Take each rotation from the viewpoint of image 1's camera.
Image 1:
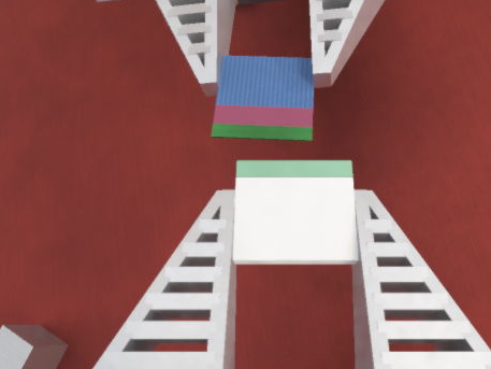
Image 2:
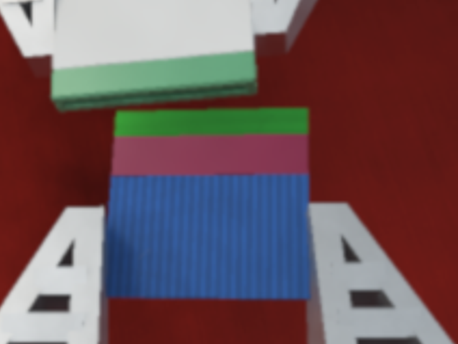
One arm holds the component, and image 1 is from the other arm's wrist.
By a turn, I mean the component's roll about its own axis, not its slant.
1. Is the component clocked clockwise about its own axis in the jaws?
yes

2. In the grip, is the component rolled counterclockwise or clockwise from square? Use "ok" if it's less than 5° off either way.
clockwise
